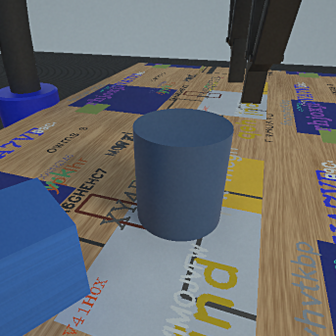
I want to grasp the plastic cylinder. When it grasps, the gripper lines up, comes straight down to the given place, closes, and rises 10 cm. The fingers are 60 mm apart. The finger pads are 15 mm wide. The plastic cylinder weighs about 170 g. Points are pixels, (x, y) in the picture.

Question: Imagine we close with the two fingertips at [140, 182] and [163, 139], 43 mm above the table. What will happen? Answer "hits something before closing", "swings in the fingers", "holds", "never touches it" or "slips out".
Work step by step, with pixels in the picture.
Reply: Way in: clear.
The fingers overlap it by 25 mm from their tips.
Width at the pads: 55 mm
Once gripped, the pads press on it about 25° from head-on.
Weight: about 170 g
Center of mass: [180, 172], 19 mm horizontally from the middle of where it's gripped
The pads can hold that.
Answer: holds
